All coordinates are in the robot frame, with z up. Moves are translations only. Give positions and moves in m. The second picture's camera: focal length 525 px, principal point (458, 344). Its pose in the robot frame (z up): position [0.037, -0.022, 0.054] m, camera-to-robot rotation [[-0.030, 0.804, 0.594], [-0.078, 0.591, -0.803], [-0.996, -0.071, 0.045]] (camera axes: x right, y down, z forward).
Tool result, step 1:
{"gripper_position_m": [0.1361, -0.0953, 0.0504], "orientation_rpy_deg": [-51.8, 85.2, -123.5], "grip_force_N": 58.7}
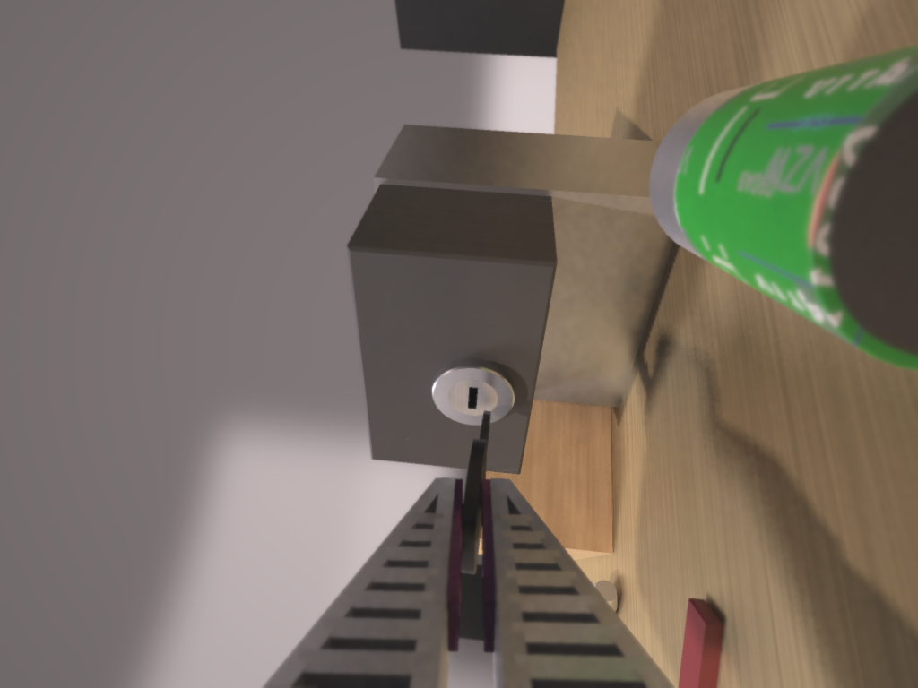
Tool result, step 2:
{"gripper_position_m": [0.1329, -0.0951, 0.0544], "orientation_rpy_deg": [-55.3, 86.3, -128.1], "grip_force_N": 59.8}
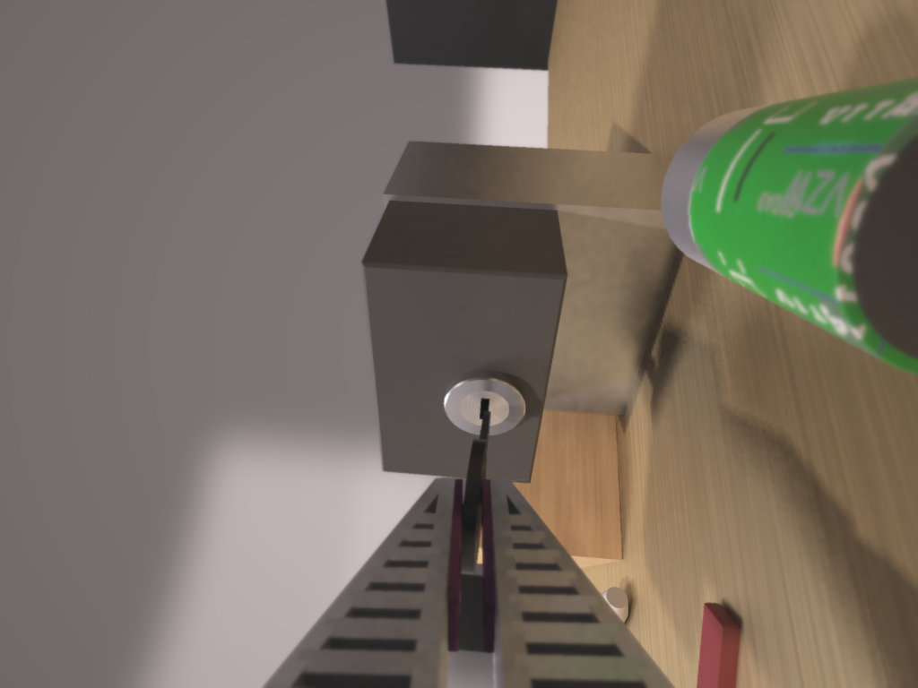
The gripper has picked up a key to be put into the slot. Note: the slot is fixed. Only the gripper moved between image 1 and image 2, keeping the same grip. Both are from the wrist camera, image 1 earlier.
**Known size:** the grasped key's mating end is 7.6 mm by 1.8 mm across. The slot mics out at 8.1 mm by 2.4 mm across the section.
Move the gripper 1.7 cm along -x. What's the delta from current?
[-0.0170, 0.0000, 0.0000]
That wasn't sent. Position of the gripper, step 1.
[0.1361, -0.0953, 0.0504]
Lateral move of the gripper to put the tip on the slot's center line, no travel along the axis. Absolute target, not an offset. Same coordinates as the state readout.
[0.1331, -0.0951, 0.0552]
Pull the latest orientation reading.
[-55.3, 86.3, -128.1]
